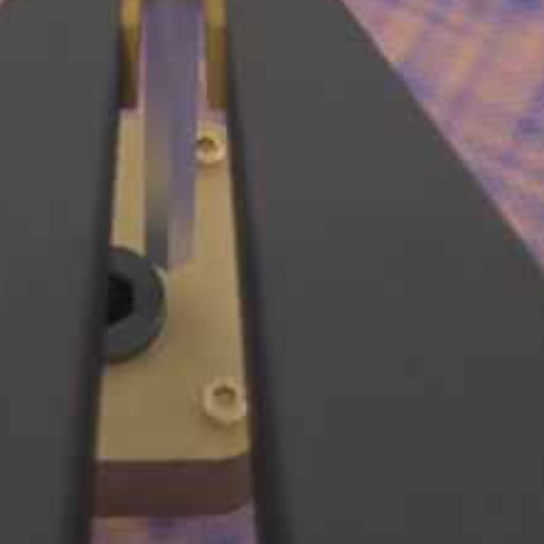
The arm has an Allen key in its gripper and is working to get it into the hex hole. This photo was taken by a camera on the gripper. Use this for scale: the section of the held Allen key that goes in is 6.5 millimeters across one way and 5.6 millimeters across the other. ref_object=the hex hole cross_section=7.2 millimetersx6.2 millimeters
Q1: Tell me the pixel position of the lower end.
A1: (168, 249)
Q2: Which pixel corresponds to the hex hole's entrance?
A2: (105, 296)
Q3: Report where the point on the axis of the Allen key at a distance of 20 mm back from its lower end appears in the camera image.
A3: (170, 133)
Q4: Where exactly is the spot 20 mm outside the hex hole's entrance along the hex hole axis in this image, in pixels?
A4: (102, 182)
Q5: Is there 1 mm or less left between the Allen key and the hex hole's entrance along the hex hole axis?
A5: No
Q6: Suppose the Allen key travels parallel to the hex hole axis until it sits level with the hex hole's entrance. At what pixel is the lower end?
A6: (167, 272)
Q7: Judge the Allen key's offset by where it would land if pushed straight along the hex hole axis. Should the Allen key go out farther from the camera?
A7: No
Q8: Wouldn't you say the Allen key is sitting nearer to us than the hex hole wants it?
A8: No
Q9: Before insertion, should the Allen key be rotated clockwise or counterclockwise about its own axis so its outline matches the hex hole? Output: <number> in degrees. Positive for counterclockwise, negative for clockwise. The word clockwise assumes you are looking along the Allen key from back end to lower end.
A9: 2
